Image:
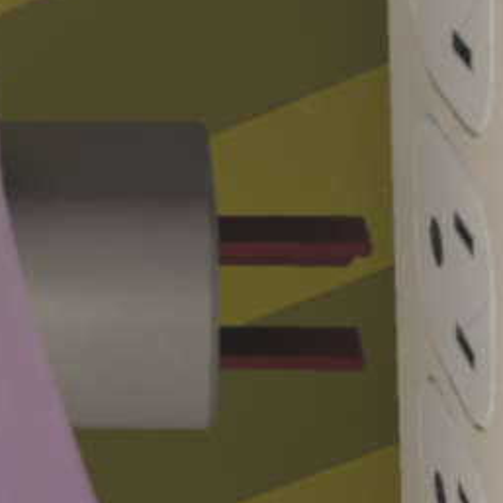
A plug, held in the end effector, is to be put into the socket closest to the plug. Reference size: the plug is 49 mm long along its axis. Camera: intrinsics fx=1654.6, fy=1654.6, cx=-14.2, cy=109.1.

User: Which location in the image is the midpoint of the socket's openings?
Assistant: (450, 267)
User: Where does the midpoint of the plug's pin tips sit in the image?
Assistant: (359, 269)
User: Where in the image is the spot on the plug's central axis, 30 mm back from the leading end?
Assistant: (69, 267)
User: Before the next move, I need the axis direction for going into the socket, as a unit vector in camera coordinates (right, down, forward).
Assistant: [0.99, -0.11, -0.04]
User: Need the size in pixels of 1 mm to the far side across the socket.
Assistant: 2.2
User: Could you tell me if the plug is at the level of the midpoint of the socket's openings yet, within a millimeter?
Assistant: no
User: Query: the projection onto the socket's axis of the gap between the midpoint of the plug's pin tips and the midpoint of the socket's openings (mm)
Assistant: 9 mm
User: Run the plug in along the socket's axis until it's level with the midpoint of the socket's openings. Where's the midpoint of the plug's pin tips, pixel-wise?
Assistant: (447, 261)
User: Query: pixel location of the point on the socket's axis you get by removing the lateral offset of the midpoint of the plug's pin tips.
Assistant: (362, 276)
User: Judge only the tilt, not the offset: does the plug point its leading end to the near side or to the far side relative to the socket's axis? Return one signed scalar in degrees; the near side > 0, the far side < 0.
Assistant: 2
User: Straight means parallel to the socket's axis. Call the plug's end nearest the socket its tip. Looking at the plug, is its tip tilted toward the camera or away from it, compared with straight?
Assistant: toward
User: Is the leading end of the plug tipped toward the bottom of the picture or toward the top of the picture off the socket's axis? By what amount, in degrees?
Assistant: down, 6 deg
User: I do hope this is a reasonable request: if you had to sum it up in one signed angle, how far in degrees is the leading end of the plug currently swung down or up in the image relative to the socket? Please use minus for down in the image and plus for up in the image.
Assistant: -6°
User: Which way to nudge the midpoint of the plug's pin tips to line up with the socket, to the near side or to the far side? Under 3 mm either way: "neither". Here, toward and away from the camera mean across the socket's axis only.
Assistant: neither
